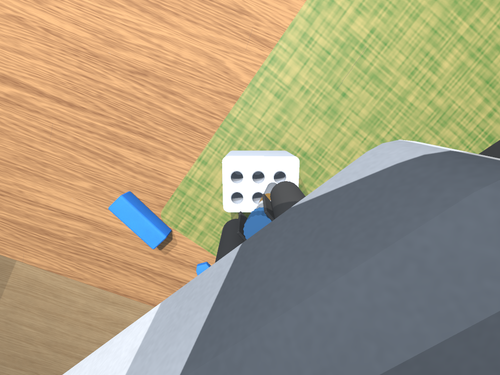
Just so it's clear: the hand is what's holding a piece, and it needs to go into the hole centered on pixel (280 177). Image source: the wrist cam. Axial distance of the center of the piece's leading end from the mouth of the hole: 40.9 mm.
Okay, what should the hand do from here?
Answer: Tilt the piece's back end 7.6 deg right and 4.7 deg toward the bottom of the picture, pivoting on its tip. Move the piece 9.9 mm right. Then slide it straight in.
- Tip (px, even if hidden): (273, 188)
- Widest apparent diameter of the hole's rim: 12 px
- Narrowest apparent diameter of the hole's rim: 12 px
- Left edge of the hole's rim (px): (273, 177)
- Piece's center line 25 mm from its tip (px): (271, 193)
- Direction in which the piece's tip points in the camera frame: [0.13, -0.14, 0.98]
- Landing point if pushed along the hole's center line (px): (269, 178)
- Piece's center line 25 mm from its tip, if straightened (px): (276, 196)
